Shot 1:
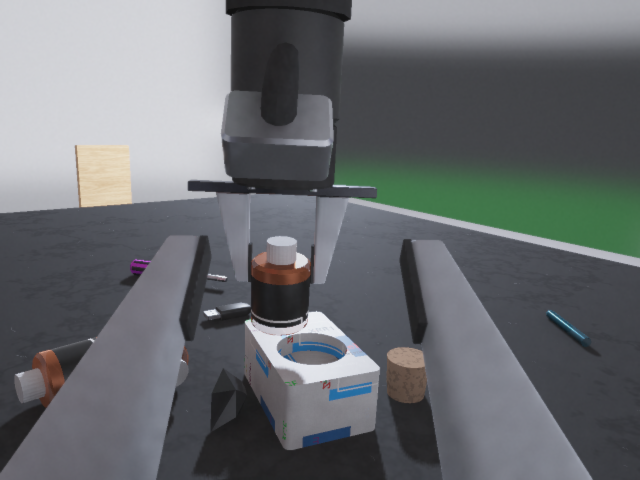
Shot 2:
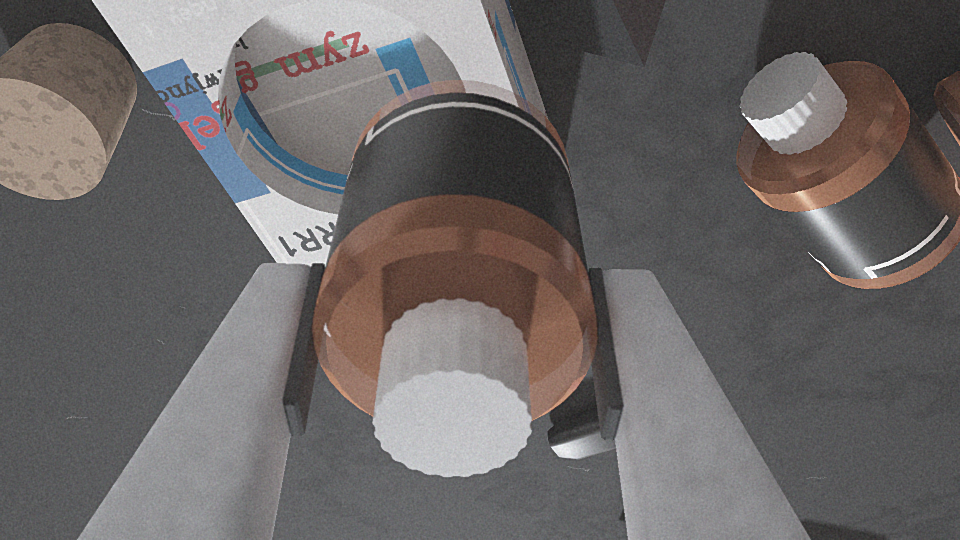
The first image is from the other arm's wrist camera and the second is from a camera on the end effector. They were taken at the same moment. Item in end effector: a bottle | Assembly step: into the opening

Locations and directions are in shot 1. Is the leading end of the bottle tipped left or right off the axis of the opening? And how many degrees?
0 degrees
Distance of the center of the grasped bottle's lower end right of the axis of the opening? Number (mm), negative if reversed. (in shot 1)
-21.4
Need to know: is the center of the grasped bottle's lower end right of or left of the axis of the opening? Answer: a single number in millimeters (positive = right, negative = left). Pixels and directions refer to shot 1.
-21.4
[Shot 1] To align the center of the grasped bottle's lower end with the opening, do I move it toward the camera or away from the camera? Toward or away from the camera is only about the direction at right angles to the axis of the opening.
Away
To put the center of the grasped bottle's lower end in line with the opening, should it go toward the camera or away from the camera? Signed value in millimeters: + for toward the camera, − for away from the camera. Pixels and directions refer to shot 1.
-0.6
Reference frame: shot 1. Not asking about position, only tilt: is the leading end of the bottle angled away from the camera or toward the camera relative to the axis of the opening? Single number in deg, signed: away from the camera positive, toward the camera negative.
5
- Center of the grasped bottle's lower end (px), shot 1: (279, 322)
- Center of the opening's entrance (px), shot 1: (311, 347)
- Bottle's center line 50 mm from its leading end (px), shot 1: (281, 249)
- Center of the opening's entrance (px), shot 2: (345, 119)
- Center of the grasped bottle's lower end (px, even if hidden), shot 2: (460, 175)
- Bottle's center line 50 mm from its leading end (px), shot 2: (453, 391)
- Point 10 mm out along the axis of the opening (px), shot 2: (339, 150)
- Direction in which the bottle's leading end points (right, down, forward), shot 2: [0.00, -0.61, 0.79]
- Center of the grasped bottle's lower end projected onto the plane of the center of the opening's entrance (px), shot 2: (461, 120)
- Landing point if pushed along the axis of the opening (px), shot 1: (278, 347)
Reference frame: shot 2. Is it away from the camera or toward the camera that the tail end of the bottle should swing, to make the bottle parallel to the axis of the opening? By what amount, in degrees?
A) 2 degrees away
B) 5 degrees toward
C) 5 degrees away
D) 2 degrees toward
C
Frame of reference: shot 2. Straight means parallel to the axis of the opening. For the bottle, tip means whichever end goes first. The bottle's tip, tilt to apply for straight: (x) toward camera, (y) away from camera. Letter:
x
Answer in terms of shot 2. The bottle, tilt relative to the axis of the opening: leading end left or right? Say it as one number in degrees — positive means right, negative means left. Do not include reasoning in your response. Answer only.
1
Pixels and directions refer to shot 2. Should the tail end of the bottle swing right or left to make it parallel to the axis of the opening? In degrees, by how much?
Right, 1 degree
